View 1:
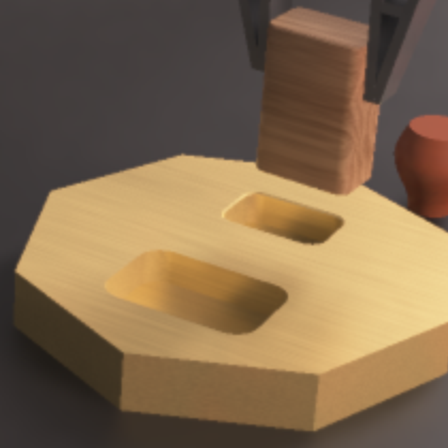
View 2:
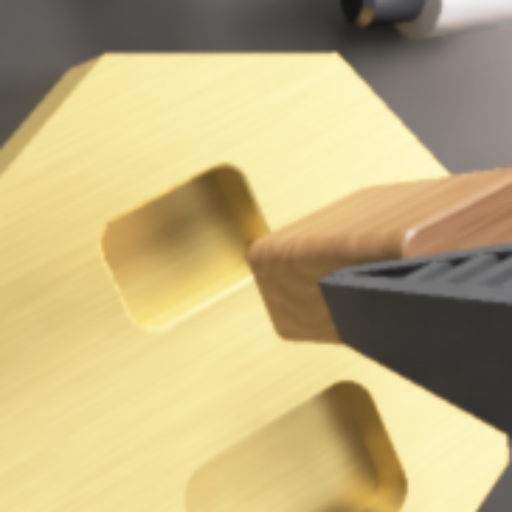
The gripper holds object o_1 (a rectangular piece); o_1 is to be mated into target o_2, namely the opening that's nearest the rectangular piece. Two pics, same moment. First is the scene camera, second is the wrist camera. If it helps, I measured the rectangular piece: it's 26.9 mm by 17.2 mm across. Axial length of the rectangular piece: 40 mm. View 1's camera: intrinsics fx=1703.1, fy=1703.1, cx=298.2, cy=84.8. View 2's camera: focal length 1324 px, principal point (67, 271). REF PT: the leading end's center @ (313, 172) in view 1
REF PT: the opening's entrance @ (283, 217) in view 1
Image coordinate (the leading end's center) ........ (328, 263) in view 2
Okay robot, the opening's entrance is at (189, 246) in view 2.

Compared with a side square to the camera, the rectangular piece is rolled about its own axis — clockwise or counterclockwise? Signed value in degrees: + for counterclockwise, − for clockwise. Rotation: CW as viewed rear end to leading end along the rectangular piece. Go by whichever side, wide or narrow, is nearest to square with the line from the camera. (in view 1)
-25
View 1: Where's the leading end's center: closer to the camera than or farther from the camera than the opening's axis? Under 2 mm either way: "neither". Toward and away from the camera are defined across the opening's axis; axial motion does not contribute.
closer
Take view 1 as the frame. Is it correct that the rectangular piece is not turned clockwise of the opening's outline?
No
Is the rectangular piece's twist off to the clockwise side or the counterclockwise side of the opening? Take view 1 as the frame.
clockwise
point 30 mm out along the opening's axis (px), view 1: (293, 114)
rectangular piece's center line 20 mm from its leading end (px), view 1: (320, 100)
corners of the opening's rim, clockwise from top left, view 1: (217, 216), (251, 189), (348, 218), (317, 247)
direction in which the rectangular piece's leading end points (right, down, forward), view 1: [-0.09, 0.92, 0.38]
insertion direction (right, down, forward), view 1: [-0.09, 0.92, 0.38]
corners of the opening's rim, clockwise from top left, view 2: (93, 231), (235, 156), (280, 260), (142, 338)
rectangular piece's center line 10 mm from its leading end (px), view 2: (365, 261)
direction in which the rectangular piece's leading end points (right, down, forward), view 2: [-0.37, 0.01, 0.93]
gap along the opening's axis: 20 mm
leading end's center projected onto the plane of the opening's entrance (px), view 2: (262, 265)
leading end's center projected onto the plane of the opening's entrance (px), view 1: (306, 242)
